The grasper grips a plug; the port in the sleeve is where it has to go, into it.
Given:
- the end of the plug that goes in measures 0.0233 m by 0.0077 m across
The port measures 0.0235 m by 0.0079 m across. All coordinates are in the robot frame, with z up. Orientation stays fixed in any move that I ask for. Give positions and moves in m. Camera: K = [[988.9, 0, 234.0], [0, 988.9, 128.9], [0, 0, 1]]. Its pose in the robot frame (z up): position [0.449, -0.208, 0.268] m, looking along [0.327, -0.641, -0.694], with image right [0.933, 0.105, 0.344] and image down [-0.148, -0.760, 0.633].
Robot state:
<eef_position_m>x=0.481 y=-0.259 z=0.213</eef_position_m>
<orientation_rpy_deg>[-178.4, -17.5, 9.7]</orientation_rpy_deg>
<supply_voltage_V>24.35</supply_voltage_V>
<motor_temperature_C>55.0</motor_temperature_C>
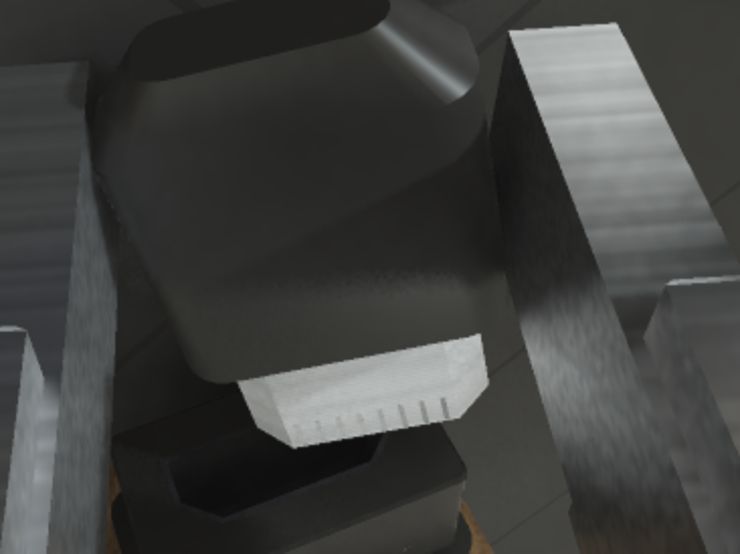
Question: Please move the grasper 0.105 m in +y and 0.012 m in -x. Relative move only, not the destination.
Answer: x=-0.012 y=0.105 z=0.000

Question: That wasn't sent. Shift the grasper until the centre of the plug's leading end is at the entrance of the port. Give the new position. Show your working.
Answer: Now at x=0.481 y=-0.259 z=0.213
Move by x=-0.007 y=-0.010 z=-0.002
x: 0.481 - 0.007 = 0.474
y: -0.259 - 0.010 = -0.269
z: 0.213 - 0.002 = 0.211
Answer: x=0.474 y=-0.269 z=0.211
